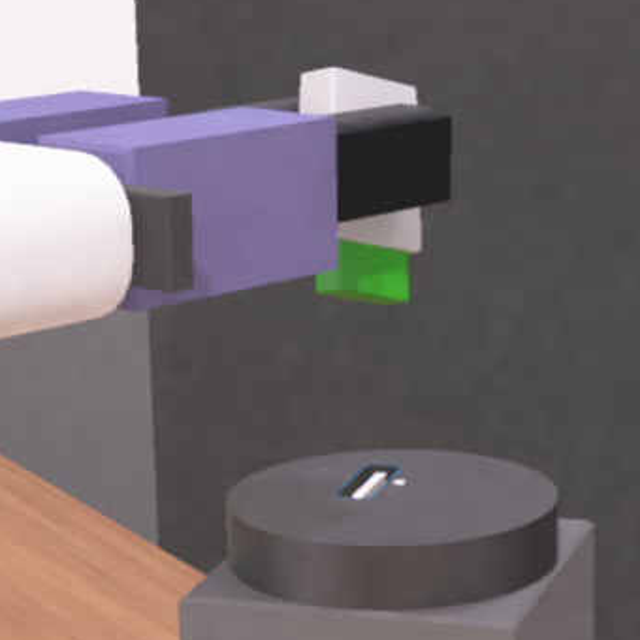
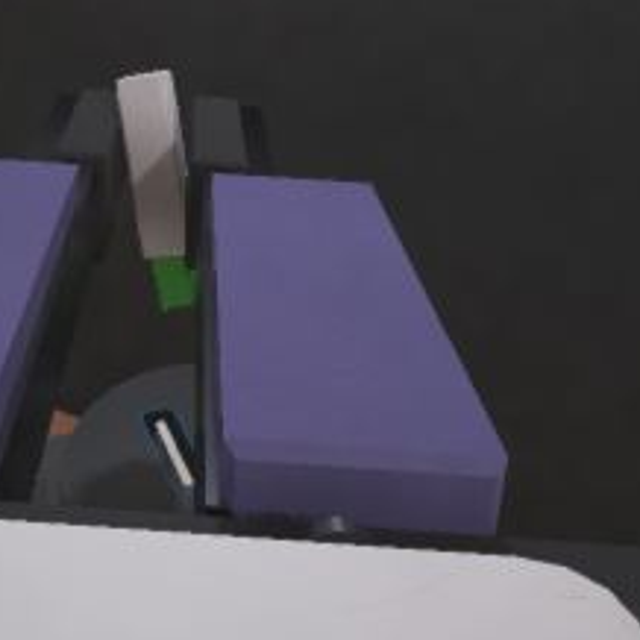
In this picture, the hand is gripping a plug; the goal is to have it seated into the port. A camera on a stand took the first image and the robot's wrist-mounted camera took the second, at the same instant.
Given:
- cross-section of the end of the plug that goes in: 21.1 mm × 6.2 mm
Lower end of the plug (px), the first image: (362, 297)
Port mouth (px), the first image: (368, 481)
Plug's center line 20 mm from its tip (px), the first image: (361, 193)
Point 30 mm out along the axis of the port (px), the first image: (365, 329)
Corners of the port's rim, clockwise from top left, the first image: (334, 496), (367, 464), (401, 466), (369, 498)
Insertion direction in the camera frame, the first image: [0.02, 0.96, 0.29]
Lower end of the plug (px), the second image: (179, 290)
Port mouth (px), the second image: (173, 448)
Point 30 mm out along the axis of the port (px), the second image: (184, 319)
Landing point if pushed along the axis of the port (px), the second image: (168, 443)
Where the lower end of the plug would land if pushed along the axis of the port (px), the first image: (367, 479)
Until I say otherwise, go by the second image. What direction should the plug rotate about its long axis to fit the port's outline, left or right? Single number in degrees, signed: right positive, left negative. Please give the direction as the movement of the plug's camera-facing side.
22
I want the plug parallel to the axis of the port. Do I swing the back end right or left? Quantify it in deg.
14° right
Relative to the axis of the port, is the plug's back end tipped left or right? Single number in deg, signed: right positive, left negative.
-14
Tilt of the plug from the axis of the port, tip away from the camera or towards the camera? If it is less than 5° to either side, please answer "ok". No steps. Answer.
Towards
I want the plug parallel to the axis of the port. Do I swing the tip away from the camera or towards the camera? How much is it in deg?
17° away
